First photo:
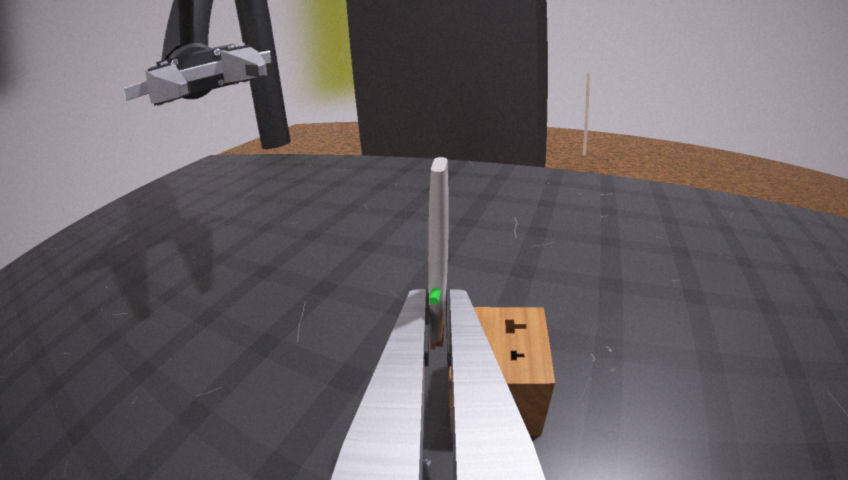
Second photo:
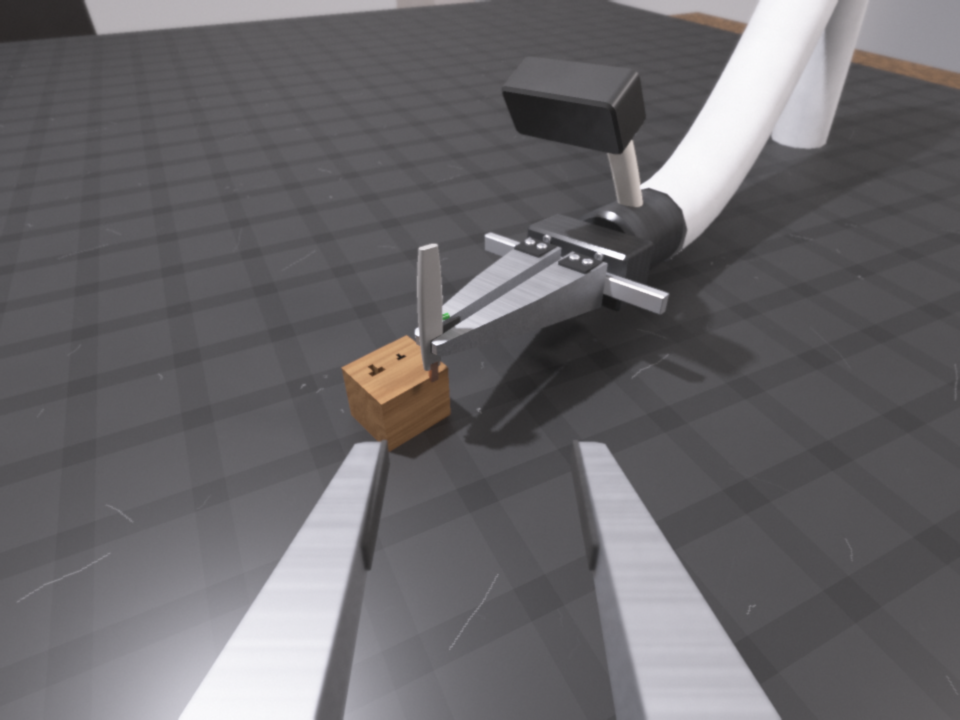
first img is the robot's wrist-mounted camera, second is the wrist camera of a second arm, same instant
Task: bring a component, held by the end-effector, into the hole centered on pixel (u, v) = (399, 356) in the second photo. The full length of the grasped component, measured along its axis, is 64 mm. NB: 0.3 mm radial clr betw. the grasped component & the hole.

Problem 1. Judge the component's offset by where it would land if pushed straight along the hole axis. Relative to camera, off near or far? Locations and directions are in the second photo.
Near
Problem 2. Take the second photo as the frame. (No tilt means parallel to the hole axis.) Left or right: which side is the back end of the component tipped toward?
Right
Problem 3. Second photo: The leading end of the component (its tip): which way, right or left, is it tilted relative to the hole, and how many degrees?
Left, 2°
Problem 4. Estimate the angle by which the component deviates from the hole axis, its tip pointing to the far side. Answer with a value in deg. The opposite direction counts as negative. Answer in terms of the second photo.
-7
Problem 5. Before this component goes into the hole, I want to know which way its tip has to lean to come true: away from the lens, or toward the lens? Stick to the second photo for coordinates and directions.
Away from the lens
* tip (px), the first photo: [437, 345]
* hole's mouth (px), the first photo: [517, 355]
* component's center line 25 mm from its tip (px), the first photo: [438, 290]
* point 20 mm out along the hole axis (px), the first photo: [522, 309]
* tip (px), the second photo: [432, 379]
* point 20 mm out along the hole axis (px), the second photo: [395, 323]
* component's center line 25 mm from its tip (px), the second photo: [430, 332]
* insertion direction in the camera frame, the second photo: [0.00, 0.77, 0.64]
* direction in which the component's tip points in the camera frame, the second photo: [-0.02, 0.84, 0.54]
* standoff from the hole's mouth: 3 mm
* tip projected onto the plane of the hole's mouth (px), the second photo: [432, 384]
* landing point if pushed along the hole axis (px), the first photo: [438, 351]
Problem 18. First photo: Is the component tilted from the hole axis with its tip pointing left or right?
left
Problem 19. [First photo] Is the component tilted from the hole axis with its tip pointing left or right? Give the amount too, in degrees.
left, 4 degrees
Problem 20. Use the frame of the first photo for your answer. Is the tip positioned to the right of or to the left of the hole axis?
left
